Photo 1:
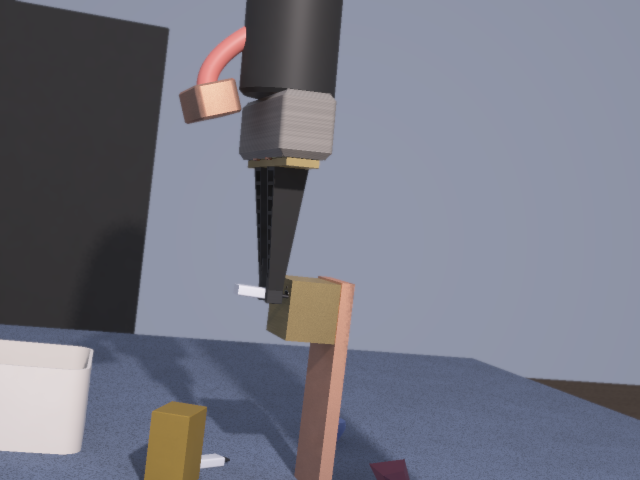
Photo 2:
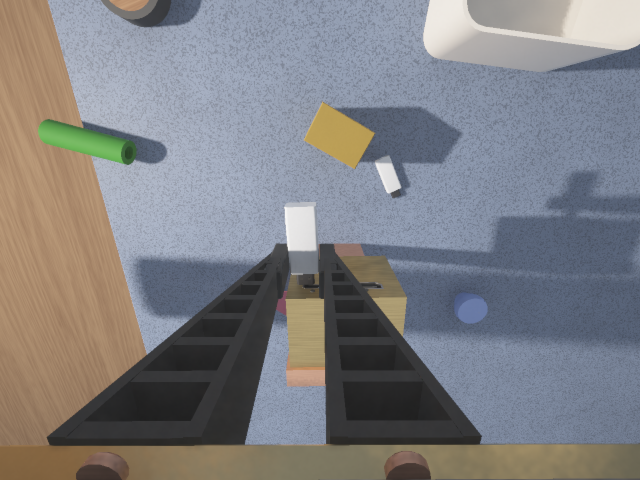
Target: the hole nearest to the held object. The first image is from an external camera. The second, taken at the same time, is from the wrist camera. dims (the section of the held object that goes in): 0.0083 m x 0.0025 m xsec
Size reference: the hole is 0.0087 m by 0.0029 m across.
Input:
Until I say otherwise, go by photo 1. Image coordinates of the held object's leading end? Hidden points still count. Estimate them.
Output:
[286, 296]
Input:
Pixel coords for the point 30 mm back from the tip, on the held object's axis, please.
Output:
[246, 290]
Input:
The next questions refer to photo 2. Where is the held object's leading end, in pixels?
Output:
[306, 283]
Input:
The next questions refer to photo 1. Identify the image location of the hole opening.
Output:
[286, 293]
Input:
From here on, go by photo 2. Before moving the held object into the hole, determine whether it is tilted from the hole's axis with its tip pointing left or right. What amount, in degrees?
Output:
Right, 2°
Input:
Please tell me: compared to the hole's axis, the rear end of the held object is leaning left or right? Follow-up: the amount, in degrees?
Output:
Left, 2°
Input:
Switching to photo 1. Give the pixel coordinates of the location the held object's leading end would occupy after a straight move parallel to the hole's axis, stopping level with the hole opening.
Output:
[287, 296]
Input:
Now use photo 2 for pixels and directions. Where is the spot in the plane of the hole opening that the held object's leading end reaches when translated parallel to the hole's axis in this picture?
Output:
[306, 284]
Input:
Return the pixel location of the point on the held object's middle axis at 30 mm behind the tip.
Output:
[301, 222]
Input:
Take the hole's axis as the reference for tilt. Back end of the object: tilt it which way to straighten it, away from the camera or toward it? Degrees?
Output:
Away from the camera, 3°
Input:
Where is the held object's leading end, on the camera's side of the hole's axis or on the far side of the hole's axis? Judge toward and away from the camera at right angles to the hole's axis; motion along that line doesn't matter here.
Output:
Far side
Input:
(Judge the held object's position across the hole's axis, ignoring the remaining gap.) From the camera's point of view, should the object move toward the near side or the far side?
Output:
Toward the near side.
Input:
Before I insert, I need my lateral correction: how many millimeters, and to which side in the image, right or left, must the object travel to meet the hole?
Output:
3.1 mm, right
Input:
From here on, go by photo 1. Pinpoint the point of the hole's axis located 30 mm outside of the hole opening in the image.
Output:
[245, 289]
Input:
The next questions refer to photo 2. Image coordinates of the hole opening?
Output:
[312, 286]
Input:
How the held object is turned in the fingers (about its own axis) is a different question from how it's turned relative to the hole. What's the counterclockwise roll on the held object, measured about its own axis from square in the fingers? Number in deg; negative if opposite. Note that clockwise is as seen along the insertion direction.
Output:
0
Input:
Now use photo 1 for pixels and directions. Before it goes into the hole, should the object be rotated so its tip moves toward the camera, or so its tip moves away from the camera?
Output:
It should be rotated so its tip moves toward the camera.
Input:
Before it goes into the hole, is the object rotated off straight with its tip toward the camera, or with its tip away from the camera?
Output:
It's rotated with its tip away from the camera.
